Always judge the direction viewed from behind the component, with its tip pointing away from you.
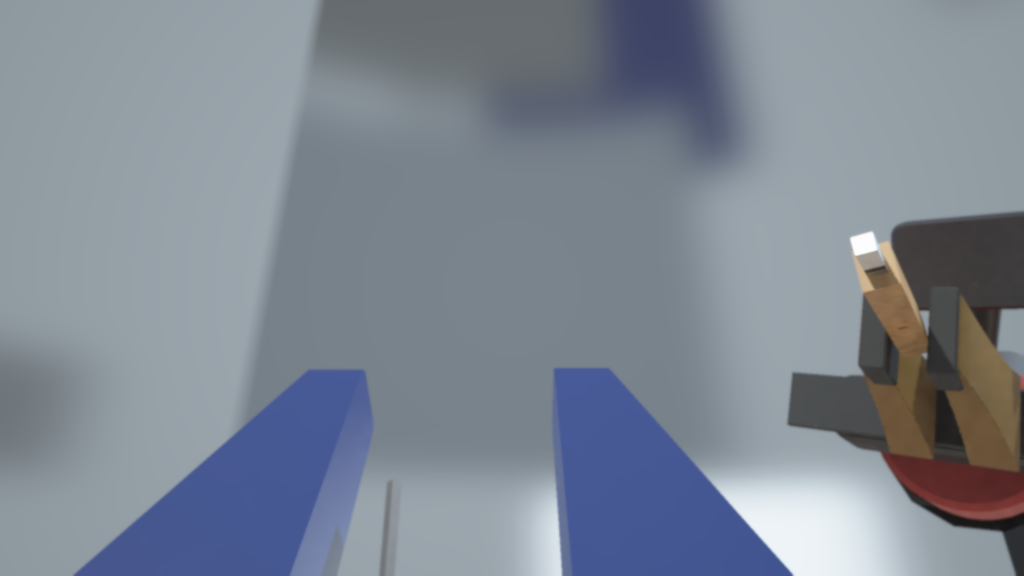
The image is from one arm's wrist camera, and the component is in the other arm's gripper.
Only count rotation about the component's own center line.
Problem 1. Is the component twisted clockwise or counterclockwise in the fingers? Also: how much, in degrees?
16° clockwise
